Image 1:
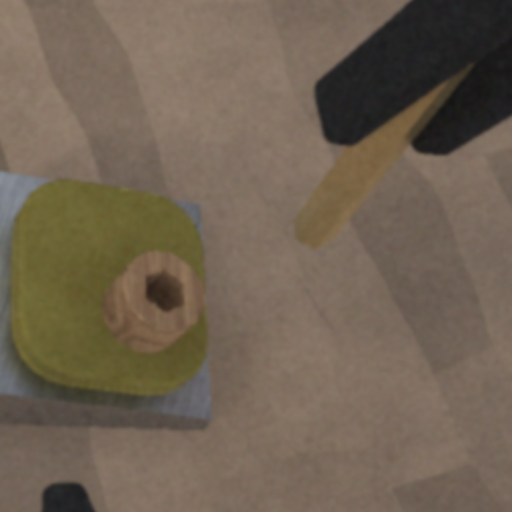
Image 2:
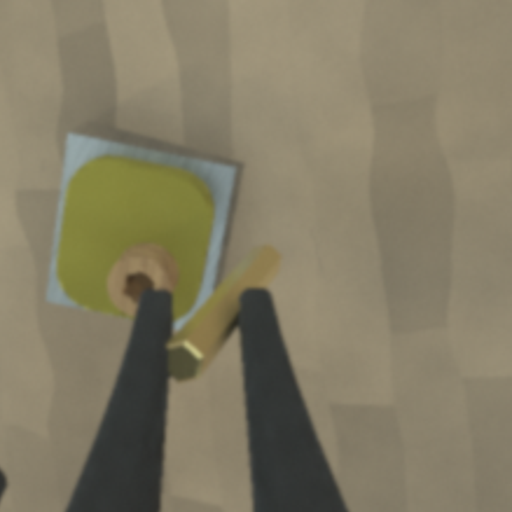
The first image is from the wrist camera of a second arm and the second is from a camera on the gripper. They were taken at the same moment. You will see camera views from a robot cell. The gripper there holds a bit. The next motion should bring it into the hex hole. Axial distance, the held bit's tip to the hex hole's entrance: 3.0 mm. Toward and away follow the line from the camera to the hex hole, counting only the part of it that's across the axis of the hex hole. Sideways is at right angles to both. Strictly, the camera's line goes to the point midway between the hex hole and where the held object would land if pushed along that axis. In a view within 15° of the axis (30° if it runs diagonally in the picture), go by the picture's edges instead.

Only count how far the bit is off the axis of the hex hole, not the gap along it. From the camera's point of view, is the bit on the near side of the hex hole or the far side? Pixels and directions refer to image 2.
The near side.
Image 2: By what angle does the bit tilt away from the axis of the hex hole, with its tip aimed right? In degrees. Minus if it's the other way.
9
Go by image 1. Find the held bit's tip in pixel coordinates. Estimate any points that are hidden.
(311, 232)
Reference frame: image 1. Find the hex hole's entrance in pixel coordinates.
(165, 290)
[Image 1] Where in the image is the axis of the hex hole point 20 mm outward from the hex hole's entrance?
(213, 242)
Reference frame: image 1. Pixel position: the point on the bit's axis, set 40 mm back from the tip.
(400, 114)
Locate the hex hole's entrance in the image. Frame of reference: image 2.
(139, 287)
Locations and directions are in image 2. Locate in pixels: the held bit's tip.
(266, 259)
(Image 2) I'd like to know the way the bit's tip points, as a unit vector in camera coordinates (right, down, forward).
[0.26, -0.22, 0.94]
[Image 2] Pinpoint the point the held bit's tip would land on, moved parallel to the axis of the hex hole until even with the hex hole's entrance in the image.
(267, 255)
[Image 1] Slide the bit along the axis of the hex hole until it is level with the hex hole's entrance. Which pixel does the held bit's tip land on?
(303, 239)
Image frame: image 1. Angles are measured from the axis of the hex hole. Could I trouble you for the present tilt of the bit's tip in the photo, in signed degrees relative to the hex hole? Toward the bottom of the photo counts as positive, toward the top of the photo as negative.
+7°
